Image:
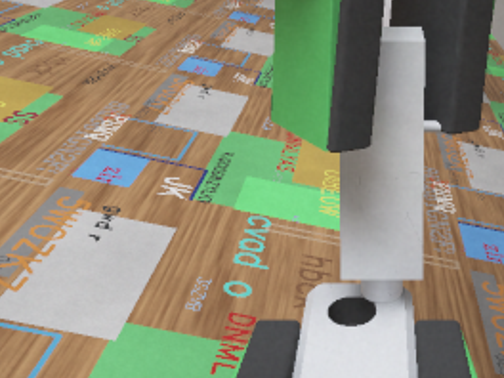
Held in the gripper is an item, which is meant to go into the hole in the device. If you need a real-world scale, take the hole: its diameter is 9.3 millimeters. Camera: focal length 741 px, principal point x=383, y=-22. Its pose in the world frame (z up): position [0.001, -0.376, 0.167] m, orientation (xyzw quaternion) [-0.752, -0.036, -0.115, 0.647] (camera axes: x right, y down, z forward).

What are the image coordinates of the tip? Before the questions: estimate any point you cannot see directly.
x=381, y=291

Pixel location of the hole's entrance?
x=351, y=311

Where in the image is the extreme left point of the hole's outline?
x=326, y=311

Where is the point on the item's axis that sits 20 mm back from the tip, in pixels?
x=381, y=193

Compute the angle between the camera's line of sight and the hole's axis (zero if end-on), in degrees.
57°

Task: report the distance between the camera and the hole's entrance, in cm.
15.2 cm

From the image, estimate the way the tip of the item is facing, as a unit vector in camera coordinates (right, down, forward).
[0.00, 0.99, 0.16]

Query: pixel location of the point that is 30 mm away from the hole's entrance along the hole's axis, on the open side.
x=350, y=158

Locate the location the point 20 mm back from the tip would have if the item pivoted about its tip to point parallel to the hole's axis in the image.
x=381, y=193

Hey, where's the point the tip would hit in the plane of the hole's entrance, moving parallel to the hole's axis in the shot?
x=381, y=297

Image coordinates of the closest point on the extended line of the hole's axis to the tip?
x=351, y=304

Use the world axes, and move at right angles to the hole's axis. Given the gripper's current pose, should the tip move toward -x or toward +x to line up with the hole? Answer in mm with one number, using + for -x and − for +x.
5.8

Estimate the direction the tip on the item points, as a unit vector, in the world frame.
[0.22, 0.00, -0.98]

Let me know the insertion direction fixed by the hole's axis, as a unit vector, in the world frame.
[0.22, 0.00, -0.98]

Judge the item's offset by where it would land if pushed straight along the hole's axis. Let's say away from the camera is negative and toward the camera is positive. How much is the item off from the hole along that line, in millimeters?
-4.3 mm

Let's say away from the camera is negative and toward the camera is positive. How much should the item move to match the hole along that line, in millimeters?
+4.3 mm

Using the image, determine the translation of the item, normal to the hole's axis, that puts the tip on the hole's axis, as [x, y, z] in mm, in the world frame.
[-5.8, -3.9, -1.3]

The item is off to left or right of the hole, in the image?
Right

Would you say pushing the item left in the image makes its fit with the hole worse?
No
